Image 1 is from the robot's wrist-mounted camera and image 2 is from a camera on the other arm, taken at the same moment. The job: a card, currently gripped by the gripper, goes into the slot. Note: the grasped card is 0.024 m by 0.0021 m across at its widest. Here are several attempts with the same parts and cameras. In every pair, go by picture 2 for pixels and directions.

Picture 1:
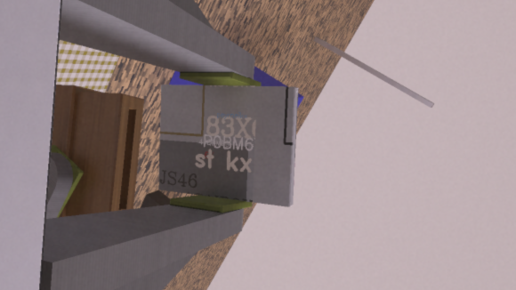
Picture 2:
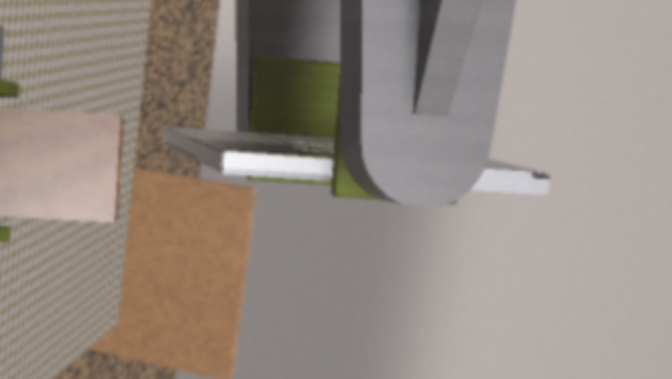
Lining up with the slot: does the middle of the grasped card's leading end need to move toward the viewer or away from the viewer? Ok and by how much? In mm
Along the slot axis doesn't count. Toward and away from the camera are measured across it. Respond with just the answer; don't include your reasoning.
6 mm toward
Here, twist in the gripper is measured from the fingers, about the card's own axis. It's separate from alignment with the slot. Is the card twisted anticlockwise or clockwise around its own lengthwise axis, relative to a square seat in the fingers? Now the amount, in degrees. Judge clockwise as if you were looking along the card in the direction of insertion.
5° anticlockwise
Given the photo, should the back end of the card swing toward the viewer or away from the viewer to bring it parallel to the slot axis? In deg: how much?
0°
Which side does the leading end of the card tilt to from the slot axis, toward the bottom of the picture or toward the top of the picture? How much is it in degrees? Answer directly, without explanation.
0°
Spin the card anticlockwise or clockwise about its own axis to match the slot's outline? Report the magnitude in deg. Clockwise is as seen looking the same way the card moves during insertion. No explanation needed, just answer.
7° clockwise
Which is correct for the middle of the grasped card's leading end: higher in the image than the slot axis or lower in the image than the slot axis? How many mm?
3 mm higher

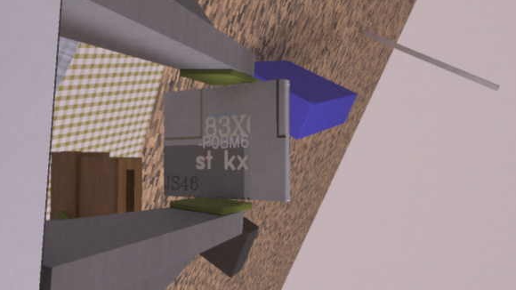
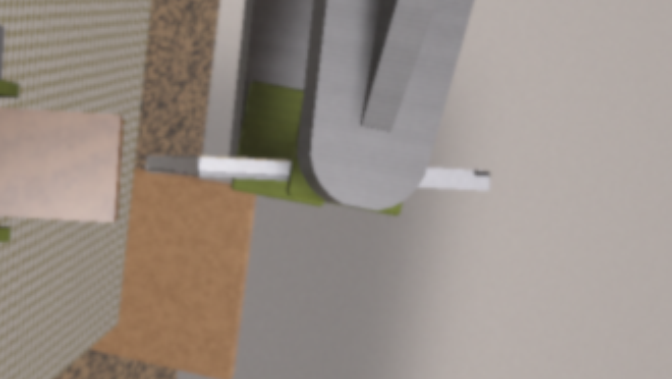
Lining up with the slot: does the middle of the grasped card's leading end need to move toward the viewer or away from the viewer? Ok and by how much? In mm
18 mm toward
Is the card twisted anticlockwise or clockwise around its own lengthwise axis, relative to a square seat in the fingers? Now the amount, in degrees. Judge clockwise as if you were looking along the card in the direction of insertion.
0°
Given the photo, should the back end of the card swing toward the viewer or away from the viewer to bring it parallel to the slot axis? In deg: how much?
0°
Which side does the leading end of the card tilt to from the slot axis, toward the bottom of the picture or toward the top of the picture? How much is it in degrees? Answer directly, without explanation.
1° down
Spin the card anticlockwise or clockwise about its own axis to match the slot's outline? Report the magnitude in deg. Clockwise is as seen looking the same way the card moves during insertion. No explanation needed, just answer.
0°
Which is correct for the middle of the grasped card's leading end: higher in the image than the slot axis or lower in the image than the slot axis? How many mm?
1 mm higher

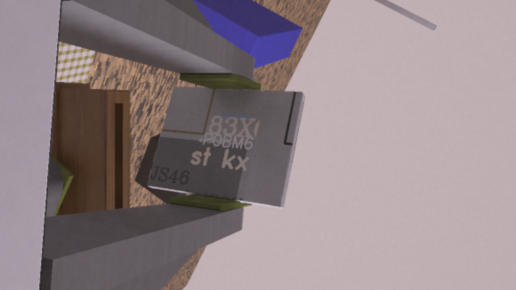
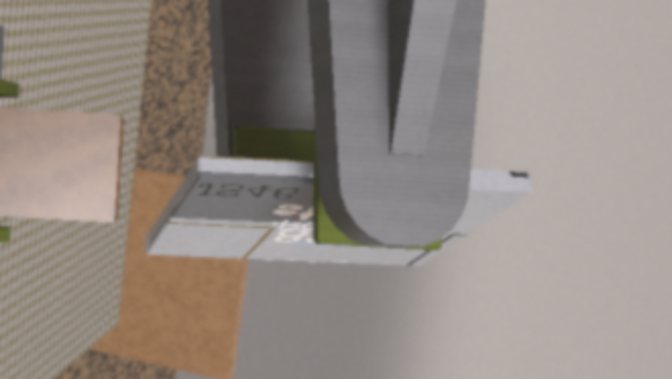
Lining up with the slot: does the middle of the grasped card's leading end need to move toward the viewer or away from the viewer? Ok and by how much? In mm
5 mm toward
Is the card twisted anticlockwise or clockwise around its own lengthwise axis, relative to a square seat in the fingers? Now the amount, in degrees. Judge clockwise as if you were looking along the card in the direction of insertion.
16° clockwise
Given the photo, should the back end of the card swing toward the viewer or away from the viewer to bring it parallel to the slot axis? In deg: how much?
1° away
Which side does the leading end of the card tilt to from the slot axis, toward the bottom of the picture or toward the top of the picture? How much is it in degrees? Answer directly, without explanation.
1° down
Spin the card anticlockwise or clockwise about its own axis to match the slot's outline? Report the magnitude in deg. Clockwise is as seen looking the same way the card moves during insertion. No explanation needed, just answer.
22° anticlockwise
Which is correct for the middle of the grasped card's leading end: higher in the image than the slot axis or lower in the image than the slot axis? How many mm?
4 mm lower

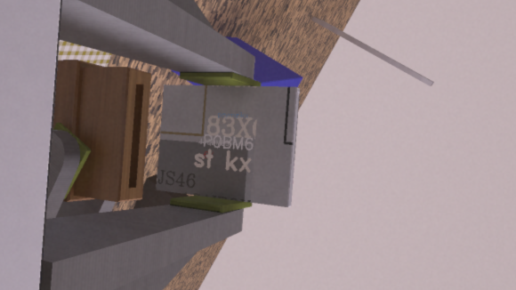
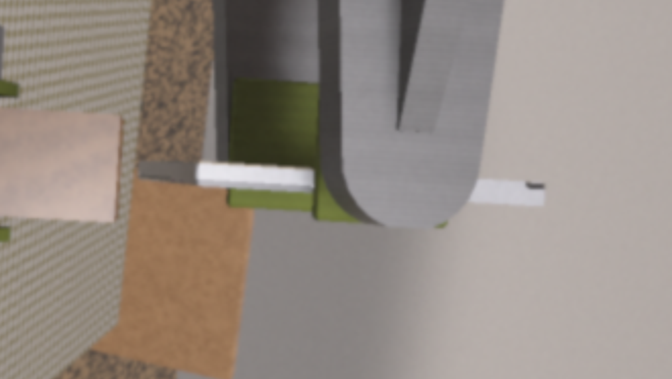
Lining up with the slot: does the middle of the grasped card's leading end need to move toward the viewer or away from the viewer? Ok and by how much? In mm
0 mm
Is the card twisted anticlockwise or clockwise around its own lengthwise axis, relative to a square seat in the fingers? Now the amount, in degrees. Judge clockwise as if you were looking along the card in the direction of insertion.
0°
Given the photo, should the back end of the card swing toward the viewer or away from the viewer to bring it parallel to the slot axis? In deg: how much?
0°
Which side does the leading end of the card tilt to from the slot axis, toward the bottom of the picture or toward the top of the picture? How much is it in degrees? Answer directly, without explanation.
0°
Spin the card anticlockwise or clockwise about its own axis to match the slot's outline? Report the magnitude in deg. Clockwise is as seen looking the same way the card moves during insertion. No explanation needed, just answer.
0°
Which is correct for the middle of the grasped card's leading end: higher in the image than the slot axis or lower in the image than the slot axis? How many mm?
0 mm

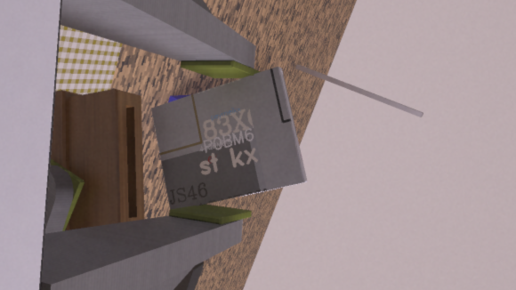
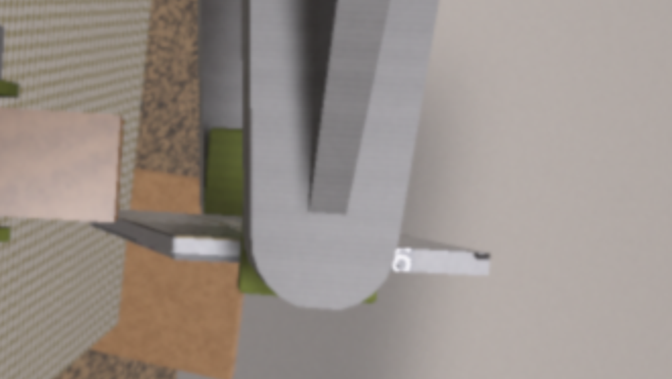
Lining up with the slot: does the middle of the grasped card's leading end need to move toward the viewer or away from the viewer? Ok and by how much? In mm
0 mm
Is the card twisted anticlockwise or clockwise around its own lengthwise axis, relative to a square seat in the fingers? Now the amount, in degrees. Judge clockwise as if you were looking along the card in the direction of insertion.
0°
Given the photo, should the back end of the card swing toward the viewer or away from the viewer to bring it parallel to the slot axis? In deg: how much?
8° toward
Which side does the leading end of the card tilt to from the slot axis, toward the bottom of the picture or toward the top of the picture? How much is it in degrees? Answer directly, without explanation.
0°
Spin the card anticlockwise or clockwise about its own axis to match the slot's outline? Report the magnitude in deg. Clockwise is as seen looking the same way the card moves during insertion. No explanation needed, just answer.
3° clockwise
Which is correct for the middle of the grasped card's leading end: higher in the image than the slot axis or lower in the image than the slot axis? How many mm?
6 mm lower

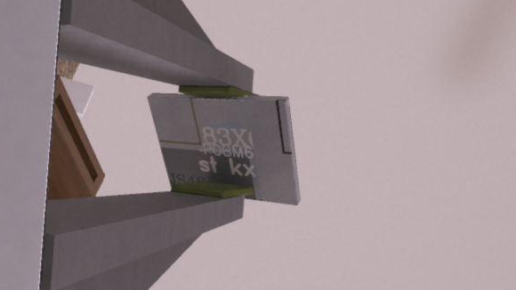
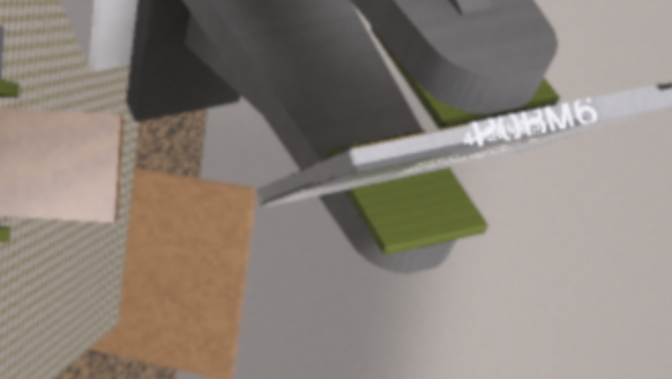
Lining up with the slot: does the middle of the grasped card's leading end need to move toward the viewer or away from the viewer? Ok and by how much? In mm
2 mm away
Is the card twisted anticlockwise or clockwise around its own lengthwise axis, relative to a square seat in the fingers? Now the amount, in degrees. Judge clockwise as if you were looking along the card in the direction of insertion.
30° anticlockwise
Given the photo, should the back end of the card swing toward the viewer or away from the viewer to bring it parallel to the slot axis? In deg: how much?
4° toward
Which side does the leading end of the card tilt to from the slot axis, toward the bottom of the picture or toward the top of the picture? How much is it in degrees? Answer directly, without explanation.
15° down
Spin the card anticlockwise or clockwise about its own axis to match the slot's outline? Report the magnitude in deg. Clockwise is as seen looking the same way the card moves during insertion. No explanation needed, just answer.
10° anticlockwise
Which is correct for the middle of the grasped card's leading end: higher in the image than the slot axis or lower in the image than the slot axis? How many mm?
0 mm
